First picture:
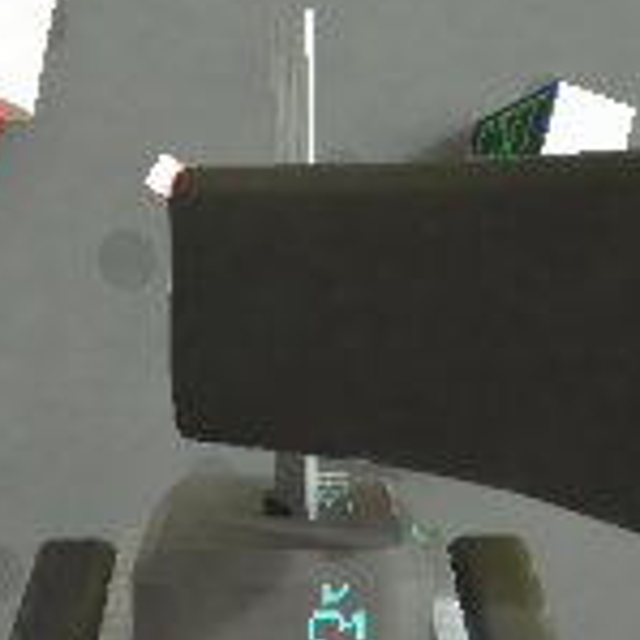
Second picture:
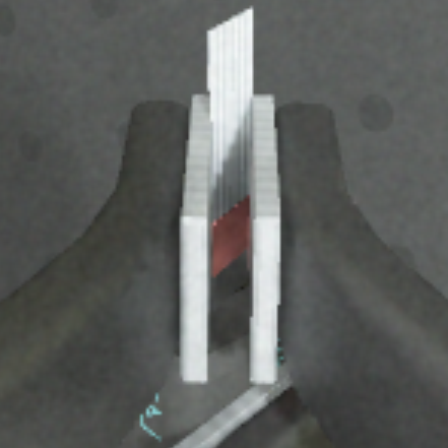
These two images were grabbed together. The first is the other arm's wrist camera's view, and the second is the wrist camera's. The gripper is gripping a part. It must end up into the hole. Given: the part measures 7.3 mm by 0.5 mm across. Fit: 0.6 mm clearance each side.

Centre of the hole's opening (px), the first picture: (278, 503)
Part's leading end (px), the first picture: (294, 508)
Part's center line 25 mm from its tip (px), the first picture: (292, 95)
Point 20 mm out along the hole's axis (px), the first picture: (275, 184)
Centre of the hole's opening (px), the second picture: (242, 281)
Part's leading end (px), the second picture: (230, 292)
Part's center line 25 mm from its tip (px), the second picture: (231, 65)
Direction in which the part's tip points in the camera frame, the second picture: [0.01, 0.88, 0.47]
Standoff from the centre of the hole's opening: 0 mm
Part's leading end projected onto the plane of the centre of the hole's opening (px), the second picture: (230, 294)
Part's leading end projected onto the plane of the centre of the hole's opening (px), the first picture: (294, 510)
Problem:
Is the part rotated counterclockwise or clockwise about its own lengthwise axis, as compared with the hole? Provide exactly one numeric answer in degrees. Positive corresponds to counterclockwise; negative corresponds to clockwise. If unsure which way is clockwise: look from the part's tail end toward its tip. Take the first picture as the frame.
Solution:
16.8
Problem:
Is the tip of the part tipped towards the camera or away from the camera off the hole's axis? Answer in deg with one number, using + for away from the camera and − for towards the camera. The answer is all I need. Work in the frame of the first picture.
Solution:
0.0
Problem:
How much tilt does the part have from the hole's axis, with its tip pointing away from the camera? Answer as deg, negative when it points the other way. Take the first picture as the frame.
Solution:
0.0
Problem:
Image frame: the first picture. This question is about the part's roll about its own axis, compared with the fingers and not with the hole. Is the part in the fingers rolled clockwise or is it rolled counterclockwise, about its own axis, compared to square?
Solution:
Clockwise
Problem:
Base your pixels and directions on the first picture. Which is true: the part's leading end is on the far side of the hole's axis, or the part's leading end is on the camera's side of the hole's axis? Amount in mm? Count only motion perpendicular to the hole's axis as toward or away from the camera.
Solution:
Camera's side, 2 mm
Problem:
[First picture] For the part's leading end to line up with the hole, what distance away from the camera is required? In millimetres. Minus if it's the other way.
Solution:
2
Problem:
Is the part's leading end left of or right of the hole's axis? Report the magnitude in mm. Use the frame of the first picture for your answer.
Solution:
Right, 1 mm
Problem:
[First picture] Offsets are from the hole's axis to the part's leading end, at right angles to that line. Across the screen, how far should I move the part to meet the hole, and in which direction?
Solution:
1 mm to the left
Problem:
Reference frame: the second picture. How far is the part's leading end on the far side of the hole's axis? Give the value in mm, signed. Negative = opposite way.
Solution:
-2
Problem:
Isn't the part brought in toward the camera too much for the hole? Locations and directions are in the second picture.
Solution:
Yes
